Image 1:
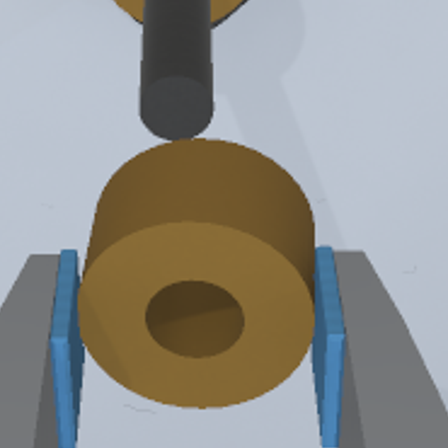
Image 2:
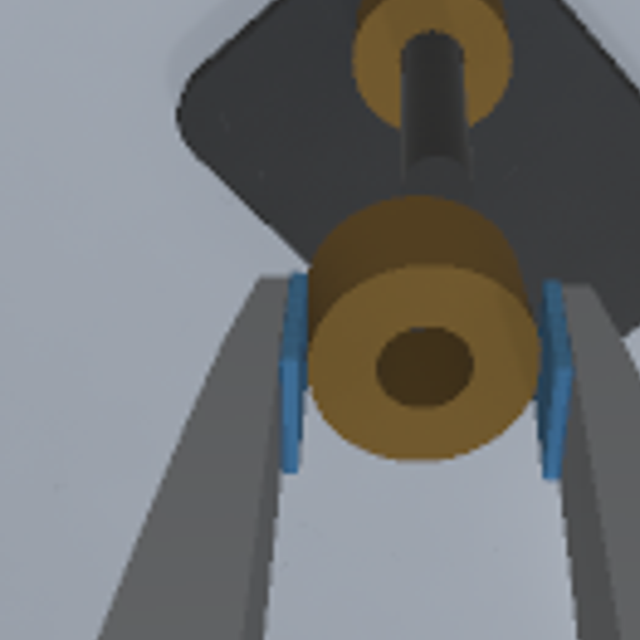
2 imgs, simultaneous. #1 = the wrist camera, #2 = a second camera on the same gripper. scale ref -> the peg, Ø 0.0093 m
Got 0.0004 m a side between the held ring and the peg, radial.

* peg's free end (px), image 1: (176, 109)
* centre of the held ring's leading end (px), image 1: (204, 231)
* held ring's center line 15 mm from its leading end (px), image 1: (195, 316)
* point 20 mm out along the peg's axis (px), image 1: (175, 199)
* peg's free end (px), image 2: (437, 189)
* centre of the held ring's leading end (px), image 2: (413, 292)
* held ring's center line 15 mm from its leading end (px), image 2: (424, 364)
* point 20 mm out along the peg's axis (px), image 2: (440, 265)
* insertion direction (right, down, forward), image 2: [0.00, -0.53, 0.85]
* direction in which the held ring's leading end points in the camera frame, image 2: [-0.07, -0.53, 0.85]
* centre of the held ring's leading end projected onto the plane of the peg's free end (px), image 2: (412, 188)
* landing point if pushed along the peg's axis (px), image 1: (201, 108)
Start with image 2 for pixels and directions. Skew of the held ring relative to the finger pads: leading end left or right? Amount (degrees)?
left, 4°
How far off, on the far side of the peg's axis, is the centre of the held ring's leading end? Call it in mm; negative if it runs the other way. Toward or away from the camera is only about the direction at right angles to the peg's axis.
-0.2
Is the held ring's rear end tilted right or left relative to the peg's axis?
right
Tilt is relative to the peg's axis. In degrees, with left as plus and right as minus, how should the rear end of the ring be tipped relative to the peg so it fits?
+4°
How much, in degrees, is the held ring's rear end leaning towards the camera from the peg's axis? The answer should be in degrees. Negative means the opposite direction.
0
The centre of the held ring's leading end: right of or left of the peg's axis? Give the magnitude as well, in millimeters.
left, 3.2 mm
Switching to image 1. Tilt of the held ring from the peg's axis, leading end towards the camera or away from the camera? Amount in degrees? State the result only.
0°
